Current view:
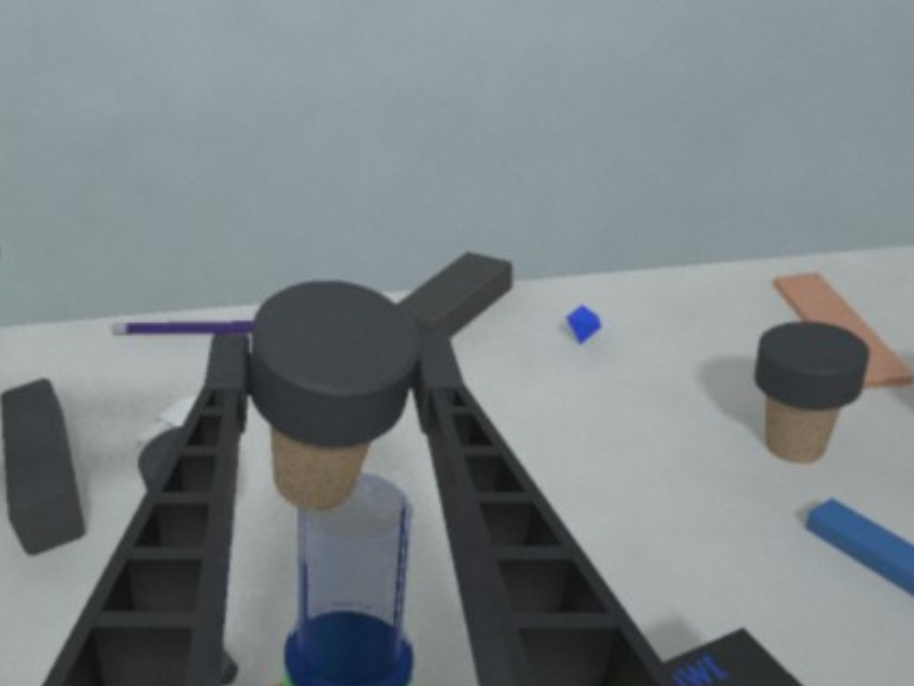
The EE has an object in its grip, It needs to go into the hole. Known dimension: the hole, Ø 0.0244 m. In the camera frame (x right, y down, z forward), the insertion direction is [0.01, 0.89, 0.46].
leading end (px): (313, 477)
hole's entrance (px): (354, 505)
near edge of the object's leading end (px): (311, 510)
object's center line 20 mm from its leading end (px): (322, 419)
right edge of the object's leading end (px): (354, 481)
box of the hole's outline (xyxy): [304, 474, 405, 539]
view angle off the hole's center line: 51°
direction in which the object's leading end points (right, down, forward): [-0.07, 0.73, 0.68]
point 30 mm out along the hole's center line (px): (358, 398)
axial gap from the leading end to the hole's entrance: 1.02 cm
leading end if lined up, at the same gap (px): (356, 470)
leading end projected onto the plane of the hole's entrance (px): (313, 512)
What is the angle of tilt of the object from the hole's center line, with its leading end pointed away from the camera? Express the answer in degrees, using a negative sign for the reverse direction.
+15
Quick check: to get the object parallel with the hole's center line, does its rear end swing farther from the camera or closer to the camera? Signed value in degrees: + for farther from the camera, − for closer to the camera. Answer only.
+15
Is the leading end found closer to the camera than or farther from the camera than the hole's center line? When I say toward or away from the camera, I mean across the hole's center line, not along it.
closer
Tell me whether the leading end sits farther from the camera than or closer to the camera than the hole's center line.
closer
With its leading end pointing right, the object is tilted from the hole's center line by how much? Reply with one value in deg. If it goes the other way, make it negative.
-5
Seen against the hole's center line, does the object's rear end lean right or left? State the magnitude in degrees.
5° right
